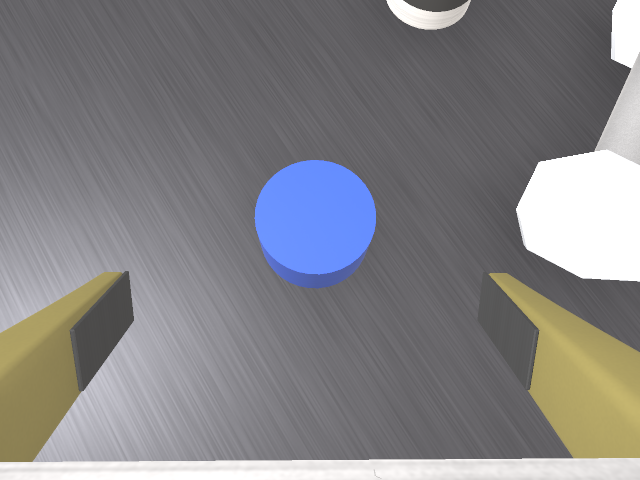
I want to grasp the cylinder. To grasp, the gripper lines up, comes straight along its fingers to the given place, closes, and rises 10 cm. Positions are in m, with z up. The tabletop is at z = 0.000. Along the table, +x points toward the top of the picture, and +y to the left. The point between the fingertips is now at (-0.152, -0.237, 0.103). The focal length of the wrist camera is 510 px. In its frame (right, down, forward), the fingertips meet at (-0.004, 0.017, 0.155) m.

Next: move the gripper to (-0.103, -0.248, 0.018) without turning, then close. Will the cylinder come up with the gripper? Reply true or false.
true

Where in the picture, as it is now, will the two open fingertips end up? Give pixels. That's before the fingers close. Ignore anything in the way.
(221, 230) and (437, 231)
